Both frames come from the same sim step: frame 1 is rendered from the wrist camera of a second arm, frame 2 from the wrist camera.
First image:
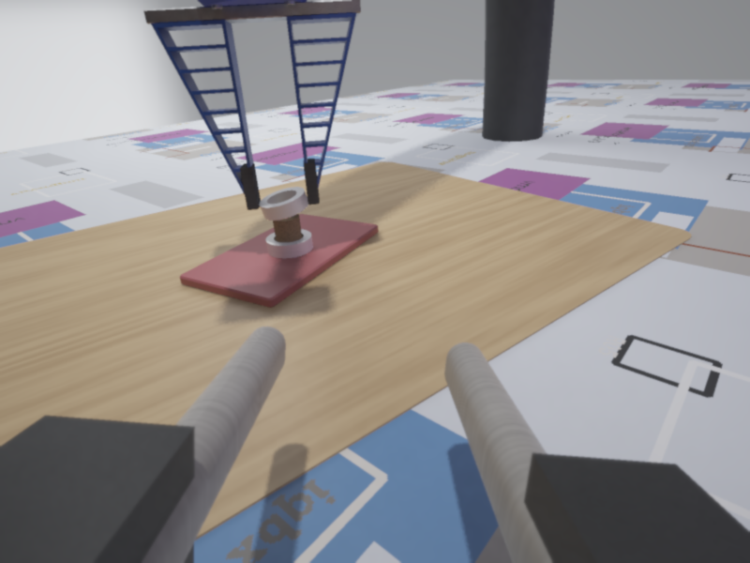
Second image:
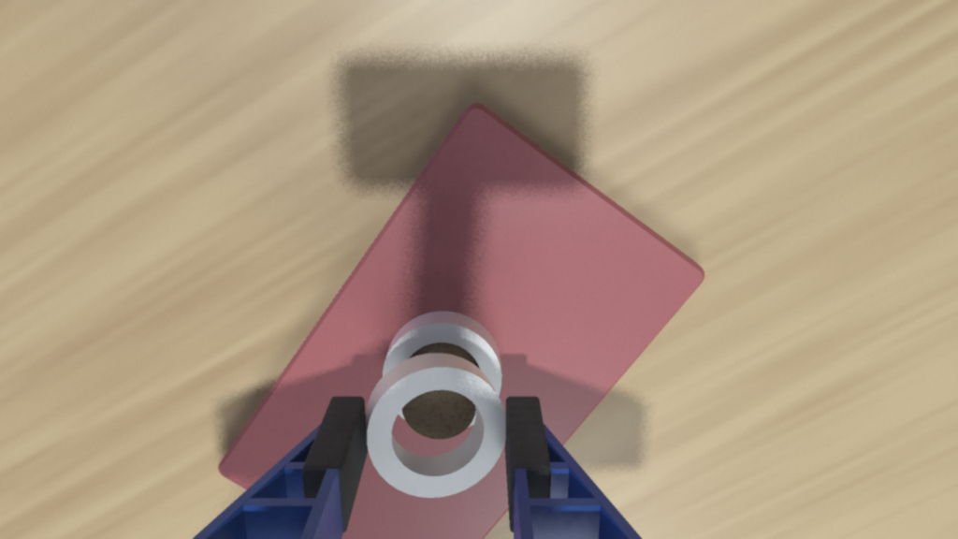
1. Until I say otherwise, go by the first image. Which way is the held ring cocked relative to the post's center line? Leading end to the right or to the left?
right
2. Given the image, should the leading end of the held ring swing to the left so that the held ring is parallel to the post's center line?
yes
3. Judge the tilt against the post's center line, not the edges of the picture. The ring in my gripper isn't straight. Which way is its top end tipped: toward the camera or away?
Toward the camera.
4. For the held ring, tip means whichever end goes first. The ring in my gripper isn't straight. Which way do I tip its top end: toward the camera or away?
Away from the camera.
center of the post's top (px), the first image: (285, 216)
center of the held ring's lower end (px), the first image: (286, 209)
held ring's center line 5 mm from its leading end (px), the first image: (283, 202)
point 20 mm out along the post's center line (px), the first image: (280, 183)
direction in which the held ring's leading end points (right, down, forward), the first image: [0.24, 0.82, 0.52]
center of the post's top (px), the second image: (438, 406)
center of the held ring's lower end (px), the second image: (432, 415)
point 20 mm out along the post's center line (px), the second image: (432, 458)
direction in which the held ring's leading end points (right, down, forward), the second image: [-0.20, -0.22, 0.96]
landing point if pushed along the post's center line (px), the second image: (433, 406)
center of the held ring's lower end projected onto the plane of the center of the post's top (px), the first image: (287, 216)
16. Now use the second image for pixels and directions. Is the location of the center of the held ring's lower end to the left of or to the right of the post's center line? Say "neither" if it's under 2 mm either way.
neither
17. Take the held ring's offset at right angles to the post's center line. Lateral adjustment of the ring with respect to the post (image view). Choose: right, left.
Right
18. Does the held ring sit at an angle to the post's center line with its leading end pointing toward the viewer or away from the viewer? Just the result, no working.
away
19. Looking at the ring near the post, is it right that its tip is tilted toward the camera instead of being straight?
No
